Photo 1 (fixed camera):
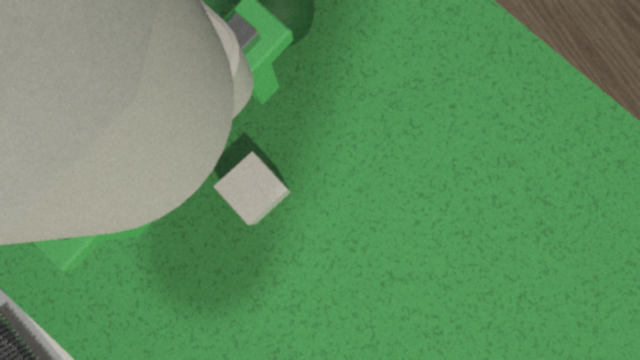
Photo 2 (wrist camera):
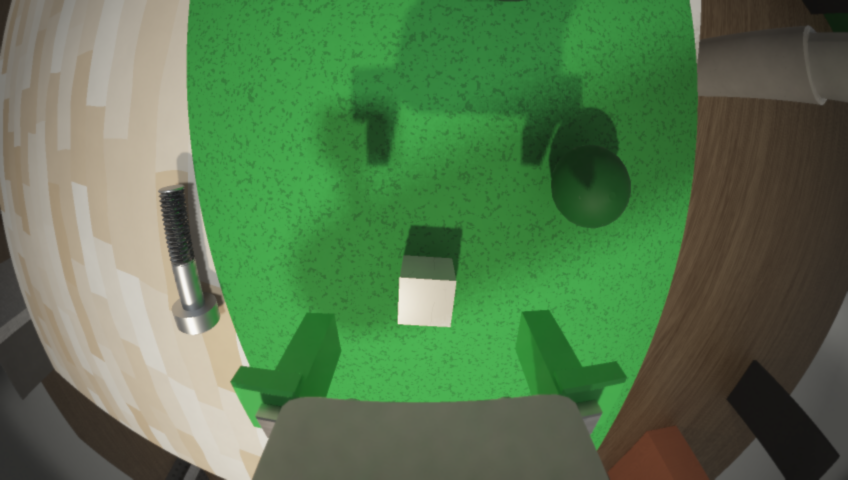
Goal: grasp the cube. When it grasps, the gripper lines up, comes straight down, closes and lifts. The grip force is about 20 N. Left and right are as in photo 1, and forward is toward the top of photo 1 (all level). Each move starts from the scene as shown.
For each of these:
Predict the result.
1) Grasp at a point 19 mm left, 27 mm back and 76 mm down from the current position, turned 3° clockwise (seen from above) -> A finger hits the cube on the way in.
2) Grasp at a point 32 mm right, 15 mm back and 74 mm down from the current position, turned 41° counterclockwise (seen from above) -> It slips out as the fingers close.
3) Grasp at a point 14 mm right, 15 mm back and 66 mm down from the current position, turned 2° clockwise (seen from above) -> It's held firmly, and lifts cleanly.
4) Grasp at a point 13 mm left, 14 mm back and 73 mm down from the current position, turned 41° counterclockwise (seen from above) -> A finger catches its edge, and pushes it aside.
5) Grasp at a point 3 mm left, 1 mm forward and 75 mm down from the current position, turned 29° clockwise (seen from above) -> It slips out as the fingers close.
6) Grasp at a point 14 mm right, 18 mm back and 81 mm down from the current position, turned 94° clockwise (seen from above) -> It's held firmly, and lifts cleanly.
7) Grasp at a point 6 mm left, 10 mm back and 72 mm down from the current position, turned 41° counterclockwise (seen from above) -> It slips out as the fingers close.
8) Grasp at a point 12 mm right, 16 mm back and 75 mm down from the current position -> It's held firmly, and lifts cleanly.
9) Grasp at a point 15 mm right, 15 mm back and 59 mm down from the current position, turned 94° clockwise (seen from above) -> It's held firmly, and lifts cleanly.
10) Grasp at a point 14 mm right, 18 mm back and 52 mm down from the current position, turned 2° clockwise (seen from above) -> The fingers miss it, and close on air.
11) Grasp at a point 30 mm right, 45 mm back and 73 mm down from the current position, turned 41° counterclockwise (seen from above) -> A finger hits the cube on the way in.
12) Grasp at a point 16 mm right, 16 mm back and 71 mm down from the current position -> It's held firmly, and lifts cleanly.
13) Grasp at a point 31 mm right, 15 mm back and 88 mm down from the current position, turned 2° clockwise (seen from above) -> A finger hits the table on the way in.
